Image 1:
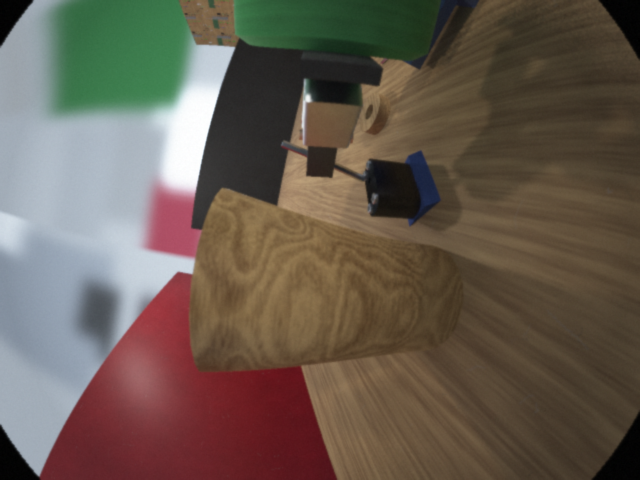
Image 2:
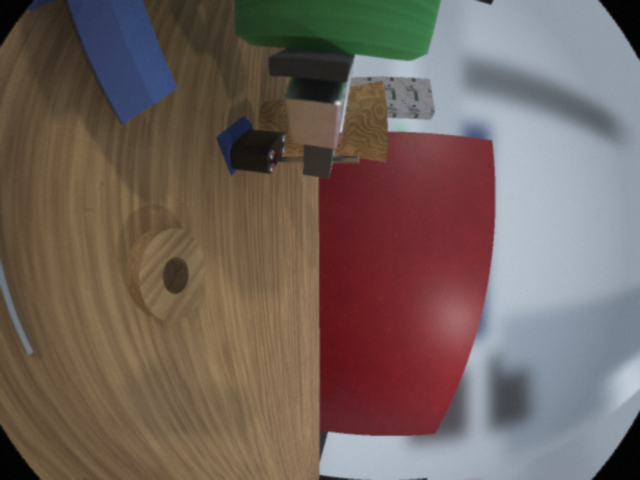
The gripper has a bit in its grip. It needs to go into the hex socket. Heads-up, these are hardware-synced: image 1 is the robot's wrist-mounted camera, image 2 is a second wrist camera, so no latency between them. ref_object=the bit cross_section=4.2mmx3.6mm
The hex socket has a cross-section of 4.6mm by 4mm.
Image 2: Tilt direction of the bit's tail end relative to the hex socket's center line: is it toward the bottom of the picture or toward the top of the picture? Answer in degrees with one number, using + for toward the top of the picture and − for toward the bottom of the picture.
8
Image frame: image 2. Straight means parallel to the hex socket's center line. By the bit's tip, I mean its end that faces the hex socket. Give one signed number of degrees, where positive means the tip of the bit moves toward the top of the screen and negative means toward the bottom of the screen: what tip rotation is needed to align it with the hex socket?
8
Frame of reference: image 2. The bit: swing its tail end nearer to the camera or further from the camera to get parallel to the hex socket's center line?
further
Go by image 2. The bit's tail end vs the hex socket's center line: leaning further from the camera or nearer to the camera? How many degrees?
19 degrees nearer
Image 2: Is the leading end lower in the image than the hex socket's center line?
yes
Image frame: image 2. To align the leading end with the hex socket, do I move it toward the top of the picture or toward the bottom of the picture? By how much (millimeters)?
2 mm up
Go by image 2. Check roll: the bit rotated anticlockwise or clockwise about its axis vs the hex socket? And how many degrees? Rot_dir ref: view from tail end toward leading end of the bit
Can't tell exactly from this view: somewhere between 19 degrees clockwise and 17 degrees anticlockwise. I'd look again from closer, or from another side.
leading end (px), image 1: [363, 179]
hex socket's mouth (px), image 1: [369, 180]
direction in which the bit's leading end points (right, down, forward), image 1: [0.91, 0.35, 0.21]
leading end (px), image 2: [277, 160]
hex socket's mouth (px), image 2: [274, 156]
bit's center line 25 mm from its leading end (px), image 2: [313, 159]
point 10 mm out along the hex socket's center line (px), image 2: [289, 158]
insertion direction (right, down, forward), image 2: [-0.98, -0.18, 0.05]
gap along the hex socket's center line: 3 mm
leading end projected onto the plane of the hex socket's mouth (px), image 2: [273, 159]
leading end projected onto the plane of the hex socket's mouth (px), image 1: [368, 179]
